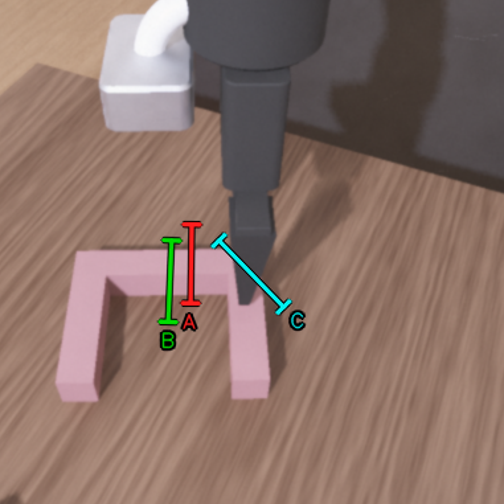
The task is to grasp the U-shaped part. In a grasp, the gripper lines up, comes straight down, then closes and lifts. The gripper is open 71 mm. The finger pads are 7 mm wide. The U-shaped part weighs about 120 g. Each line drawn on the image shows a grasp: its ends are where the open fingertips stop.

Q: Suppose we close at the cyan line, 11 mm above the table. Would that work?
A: No.
